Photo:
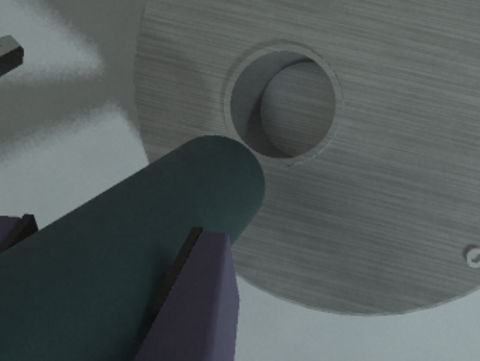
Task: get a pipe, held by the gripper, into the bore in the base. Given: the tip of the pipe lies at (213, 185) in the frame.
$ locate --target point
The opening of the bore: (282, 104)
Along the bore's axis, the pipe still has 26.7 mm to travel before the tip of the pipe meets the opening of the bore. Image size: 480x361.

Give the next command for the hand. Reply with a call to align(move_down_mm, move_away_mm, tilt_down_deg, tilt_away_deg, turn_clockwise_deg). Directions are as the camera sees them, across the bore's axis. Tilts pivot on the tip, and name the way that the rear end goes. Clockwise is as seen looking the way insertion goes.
align(-21.2, -7.6, -10, 7, 0)
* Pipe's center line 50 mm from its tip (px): (147, 244)
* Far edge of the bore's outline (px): (230, 101)
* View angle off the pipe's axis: 18°
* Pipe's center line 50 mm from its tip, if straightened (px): (115, 194)
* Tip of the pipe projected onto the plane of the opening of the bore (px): (249, 182)
